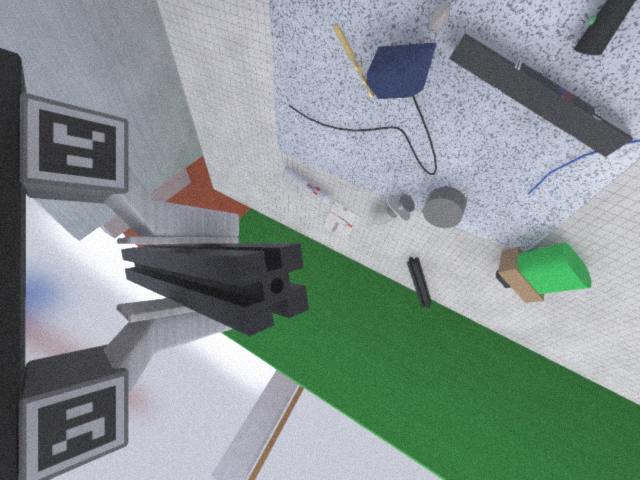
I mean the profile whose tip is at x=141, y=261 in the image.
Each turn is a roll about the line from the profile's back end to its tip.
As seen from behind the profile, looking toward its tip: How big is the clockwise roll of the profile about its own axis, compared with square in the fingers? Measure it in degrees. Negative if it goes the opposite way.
-9
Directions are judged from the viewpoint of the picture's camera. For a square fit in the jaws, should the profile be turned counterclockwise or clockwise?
Clockwise
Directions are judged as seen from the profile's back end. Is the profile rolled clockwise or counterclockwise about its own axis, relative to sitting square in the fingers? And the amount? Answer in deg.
9 degrees counterclockwise
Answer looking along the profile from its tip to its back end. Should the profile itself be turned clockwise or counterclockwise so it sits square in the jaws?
Counterclockwise
